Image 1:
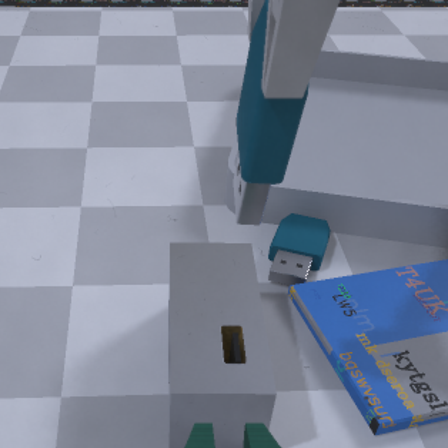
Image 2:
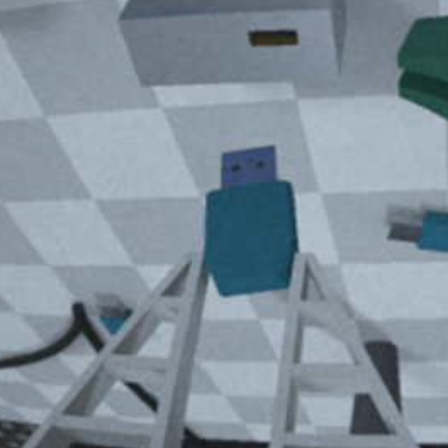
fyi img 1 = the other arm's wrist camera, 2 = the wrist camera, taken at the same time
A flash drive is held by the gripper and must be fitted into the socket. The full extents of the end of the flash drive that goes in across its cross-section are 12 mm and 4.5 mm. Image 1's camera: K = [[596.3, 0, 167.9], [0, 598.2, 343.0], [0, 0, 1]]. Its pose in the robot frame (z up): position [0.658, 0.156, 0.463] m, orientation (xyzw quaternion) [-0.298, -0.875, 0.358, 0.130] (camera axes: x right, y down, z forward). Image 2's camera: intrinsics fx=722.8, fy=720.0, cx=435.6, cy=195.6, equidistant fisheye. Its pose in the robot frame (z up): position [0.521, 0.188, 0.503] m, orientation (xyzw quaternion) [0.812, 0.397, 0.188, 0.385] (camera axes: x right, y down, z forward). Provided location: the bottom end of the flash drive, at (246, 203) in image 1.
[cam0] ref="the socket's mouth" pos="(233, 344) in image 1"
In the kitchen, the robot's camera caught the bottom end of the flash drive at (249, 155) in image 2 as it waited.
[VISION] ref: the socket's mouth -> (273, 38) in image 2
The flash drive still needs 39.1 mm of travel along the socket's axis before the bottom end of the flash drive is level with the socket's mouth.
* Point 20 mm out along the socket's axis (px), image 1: (241, 278)
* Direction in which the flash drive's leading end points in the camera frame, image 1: [-0.07, 0.56, 0.83]
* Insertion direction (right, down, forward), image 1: [-0.01, 0.70, 0.71]
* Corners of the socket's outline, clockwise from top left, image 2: (247, 31), (296, 29), (299, 45), (250, 46)
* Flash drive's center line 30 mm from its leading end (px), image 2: (252, 265)
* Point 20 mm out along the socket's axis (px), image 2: (259, 91)
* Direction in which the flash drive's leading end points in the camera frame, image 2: [-0.19, -0.73, 0.66]
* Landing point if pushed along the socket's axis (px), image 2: (277, 41)
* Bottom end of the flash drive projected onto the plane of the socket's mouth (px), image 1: (228, 346)
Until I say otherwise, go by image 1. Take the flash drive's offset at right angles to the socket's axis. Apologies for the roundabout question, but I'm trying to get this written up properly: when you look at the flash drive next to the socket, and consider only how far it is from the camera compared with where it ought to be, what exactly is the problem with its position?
It's too close to the camera
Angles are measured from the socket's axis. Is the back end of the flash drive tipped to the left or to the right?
right
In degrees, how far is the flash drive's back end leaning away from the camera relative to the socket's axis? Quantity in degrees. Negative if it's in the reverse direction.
-10
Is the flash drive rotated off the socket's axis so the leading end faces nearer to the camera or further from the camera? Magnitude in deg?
Further, 10°
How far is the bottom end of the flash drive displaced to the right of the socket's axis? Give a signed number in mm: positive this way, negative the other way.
-1.0
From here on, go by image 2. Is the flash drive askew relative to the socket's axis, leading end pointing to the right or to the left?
Left
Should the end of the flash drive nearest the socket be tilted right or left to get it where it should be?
right
